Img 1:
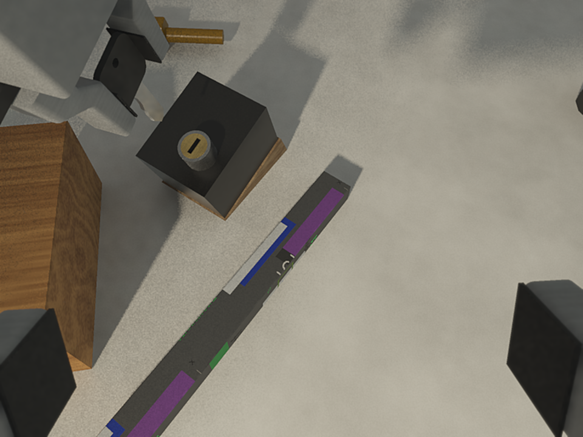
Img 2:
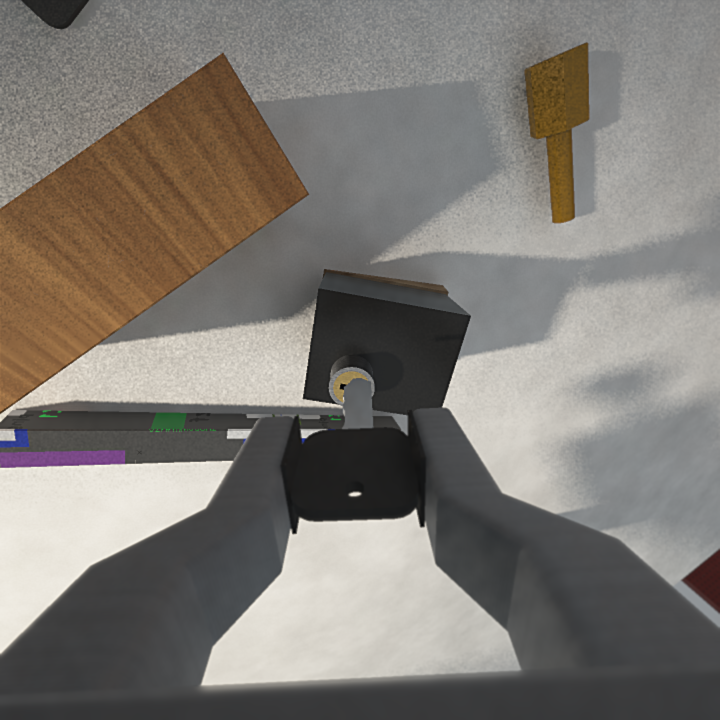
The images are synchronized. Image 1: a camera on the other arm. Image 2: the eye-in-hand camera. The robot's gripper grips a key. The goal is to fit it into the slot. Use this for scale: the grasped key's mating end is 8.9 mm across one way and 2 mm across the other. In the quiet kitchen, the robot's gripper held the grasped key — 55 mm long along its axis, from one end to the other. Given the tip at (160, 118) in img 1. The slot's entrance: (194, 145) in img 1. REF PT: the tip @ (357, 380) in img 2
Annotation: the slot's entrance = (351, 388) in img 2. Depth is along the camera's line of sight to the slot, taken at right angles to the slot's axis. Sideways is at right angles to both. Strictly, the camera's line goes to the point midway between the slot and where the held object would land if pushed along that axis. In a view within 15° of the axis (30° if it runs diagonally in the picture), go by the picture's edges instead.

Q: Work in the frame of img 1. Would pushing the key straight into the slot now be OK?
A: Not yet. Turn the key 14° clockwise, as seen from its back end. Shift the key 4 mm right and 12 mm closer to the camera. Then guide it straight in.

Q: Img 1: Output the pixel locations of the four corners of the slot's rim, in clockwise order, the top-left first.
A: (197, 137), (200, 139), (190, 154), (187, 151)

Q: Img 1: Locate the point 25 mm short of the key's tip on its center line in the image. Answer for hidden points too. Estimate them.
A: (139, 93)

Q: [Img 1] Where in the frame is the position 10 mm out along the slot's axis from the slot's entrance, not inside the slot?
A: (187, 137)

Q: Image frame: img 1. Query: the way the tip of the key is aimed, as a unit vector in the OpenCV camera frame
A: [0.12, 0.25, 0.96]

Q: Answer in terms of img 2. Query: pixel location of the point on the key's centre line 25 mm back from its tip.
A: (356, 423)

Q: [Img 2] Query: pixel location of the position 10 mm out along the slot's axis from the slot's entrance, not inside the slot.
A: (351, 400)

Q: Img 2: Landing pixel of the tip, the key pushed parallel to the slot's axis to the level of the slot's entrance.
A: (356, 358)

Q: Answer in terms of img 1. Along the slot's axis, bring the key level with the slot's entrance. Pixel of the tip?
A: (175, 135)

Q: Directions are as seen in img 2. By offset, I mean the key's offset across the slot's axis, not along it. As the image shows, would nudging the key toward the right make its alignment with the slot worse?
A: Yes

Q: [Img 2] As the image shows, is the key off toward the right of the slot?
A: Yes
